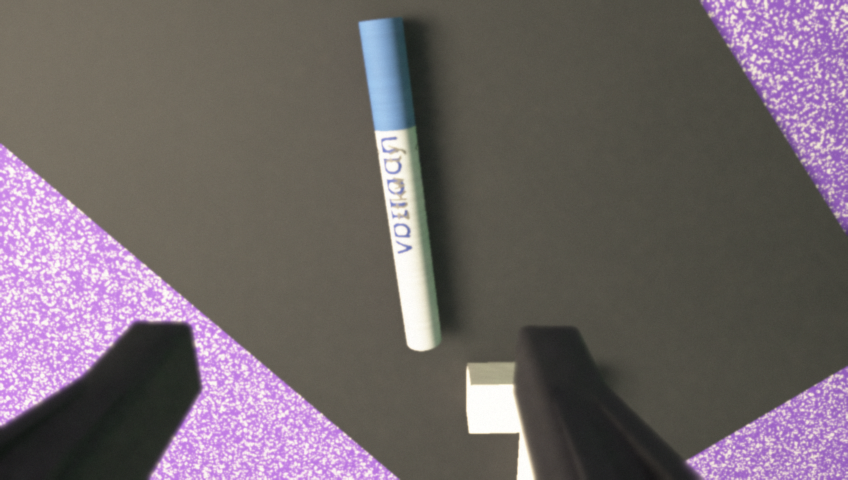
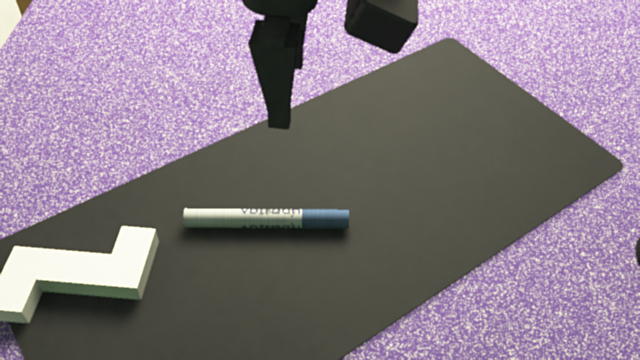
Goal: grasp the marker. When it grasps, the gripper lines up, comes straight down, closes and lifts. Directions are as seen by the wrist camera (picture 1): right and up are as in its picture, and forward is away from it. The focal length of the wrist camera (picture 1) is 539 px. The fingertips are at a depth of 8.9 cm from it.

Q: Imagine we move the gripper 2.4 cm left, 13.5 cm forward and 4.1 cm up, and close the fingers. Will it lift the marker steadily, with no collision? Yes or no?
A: No

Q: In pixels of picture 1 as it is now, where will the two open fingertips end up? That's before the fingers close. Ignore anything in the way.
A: [276, 186] and [401, 188]

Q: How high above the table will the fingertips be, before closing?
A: 0.9 cm
